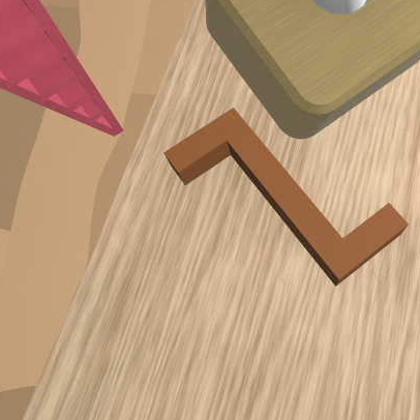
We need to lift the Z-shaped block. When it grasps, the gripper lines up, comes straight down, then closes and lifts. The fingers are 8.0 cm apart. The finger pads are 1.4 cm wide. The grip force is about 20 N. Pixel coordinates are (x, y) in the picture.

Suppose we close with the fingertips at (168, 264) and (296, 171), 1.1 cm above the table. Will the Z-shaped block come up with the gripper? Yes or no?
Yes
